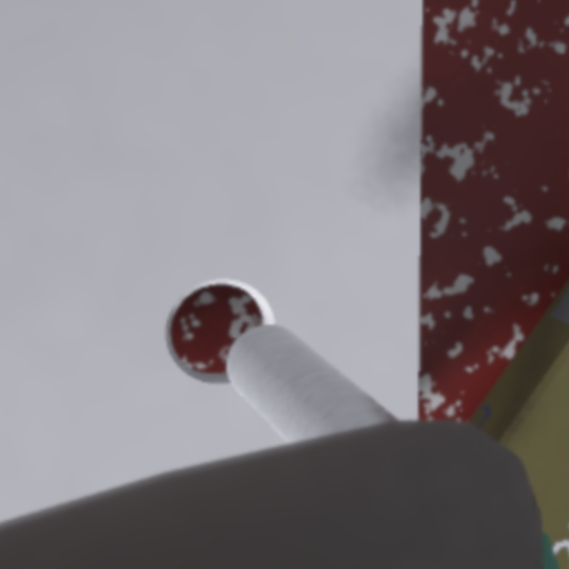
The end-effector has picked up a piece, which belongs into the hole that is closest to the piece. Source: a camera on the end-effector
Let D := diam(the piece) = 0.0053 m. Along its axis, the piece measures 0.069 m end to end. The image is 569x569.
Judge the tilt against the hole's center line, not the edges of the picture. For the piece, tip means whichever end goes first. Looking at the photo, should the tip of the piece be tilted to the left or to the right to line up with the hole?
To the right.
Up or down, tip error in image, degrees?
Up 4°
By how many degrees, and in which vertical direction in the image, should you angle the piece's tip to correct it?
4° down
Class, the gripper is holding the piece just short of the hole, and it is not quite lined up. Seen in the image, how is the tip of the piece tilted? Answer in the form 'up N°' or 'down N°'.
up 4°
